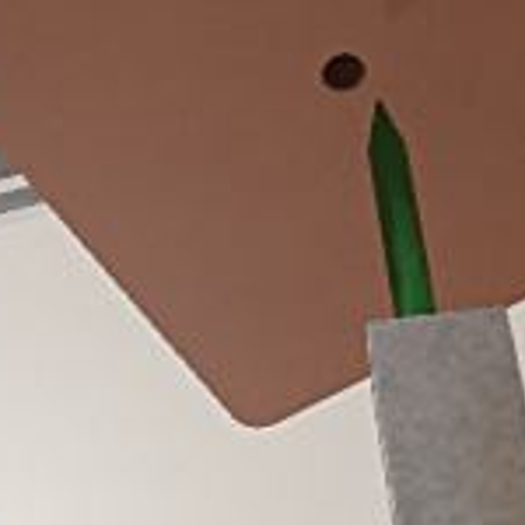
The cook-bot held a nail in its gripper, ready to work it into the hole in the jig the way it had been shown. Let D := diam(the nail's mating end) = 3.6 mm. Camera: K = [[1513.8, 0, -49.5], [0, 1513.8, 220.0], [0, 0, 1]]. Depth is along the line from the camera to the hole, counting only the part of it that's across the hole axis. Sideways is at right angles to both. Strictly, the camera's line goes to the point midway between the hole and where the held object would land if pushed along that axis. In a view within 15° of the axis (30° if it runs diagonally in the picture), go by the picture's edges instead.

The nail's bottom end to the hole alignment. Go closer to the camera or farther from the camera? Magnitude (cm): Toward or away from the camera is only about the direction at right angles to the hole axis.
Closer, 0.12 cm
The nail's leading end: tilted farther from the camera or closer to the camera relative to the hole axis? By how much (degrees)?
Closer, 24 degrees
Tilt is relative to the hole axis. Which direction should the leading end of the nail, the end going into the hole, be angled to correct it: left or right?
left
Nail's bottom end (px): (378, 101)
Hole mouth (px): (343, 72)
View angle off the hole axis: 31 degrees
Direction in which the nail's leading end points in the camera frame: [0.00, -0.86, 0.52]
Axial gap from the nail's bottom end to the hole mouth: 0.51 cm
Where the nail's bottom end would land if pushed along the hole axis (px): (369, 75)
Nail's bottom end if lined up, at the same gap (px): (352, 98)
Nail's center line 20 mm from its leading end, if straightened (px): (422, 220)
